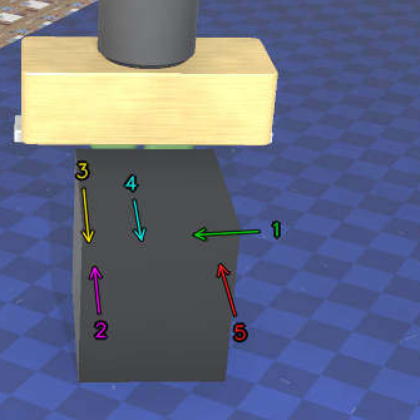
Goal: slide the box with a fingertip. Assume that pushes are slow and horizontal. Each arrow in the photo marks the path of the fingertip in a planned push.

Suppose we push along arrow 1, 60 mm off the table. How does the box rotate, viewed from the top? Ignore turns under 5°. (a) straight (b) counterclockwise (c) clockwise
c
